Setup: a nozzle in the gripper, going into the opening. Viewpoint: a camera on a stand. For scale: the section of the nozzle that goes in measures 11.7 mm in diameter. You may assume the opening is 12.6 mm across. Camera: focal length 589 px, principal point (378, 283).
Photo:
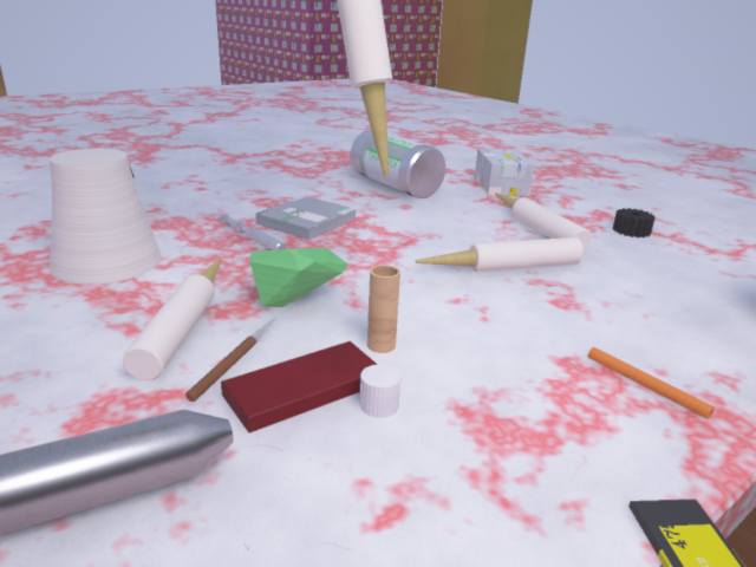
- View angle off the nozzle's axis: 87°
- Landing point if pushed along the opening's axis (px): (382, 267)
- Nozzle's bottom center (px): (386, 175)
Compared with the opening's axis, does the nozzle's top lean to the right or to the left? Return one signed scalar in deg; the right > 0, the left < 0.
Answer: -12
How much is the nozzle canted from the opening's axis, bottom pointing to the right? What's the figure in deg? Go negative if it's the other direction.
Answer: 12
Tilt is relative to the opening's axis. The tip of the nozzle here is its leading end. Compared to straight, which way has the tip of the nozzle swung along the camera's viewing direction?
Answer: Toward the camera
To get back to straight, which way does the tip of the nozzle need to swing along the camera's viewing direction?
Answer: Away from the camera
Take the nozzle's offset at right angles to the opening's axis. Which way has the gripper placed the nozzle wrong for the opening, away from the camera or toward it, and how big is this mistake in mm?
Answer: Away from the camera, 3.8 mm.
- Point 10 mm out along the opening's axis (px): (386, 252)
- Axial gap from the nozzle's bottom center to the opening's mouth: 47.0 mm
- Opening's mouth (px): (385, 271)
